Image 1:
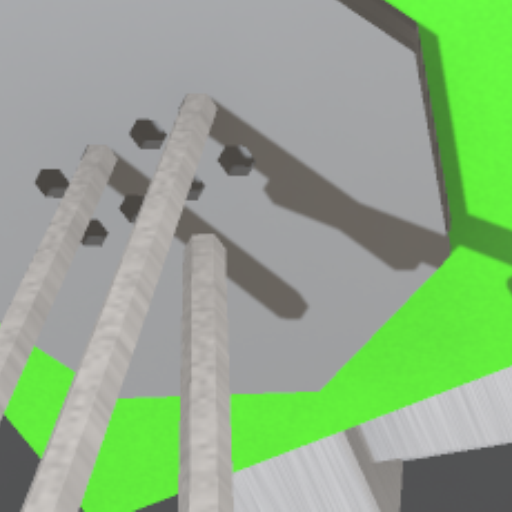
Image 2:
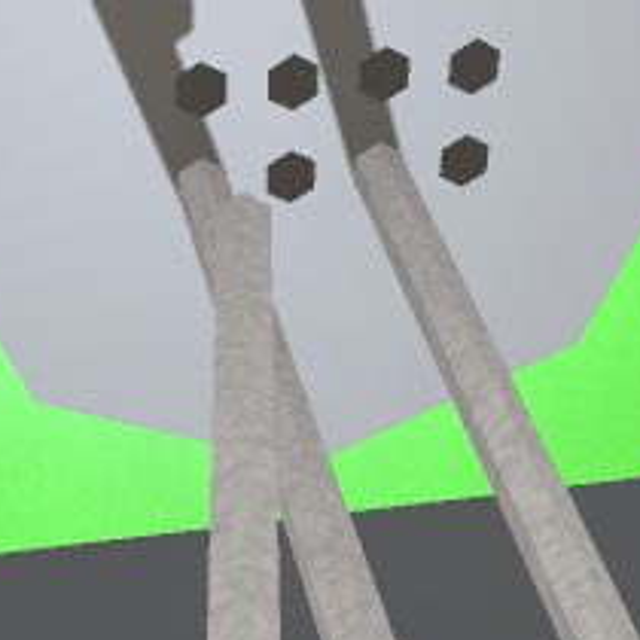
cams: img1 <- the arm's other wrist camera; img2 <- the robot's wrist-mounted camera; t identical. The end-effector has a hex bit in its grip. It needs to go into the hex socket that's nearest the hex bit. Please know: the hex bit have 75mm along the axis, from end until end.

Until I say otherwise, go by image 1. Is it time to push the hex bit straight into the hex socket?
Not yet. Swing the hex bit's tail end 10° left and 6° to the far side, pivoting on its tip. Move the hex bit 0.6 mm right and 0.5 mm to the far side. Then guide it straight in.
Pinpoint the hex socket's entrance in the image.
(236, 161)
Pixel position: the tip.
(204, 248)
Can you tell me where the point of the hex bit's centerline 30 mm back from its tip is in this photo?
(205, 469)
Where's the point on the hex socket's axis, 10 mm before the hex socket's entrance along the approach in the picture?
(220, 213)
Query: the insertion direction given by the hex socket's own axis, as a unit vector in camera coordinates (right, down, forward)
[0.19, -0.38, 0.91]
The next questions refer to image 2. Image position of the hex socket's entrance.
(201, 90)
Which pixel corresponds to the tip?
(243, 219)
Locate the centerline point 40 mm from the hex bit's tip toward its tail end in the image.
(243, 578)
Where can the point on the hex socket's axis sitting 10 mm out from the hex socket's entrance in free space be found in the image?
(225, 158)
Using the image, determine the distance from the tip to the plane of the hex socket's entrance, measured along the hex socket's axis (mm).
16.9 mm
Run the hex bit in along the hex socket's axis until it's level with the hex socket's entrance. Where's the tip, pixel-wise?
(201, 101)
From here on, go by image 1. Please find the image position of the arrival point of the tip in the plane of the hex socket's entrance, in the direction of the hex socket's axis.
(232, 155)
